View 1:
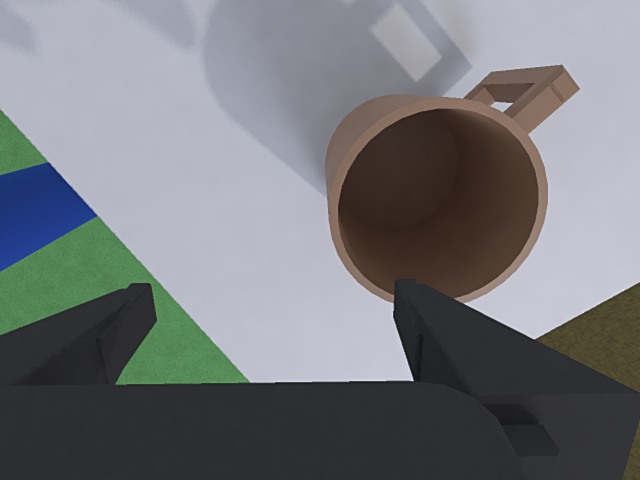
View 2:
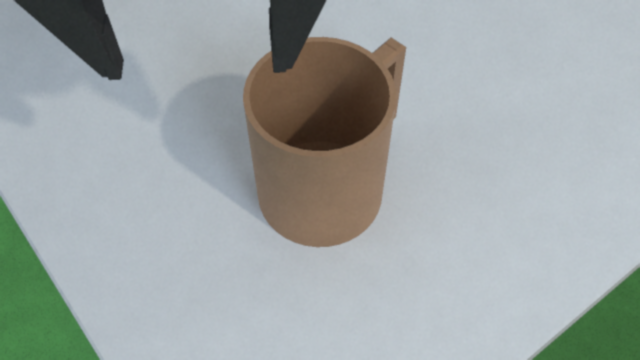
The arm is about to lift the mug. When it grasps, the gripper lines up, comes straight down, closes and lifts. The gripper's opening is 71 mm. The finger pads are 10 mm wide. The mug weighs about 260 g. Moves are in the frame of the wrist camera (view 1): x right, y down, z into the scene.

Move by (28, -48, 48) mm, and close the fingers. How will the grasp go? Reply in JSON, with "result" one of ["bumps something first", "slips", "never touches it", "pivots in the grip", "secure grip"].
{"result": "secure grip"}

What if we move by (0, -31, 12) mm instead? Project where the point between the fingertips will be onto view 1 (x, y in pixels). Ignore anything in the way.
(278, 201)

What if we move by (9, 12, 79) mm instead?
(310, 302)

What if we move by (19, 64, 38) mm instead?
(333, 450)

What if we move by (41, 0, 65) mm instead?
(380, 279)
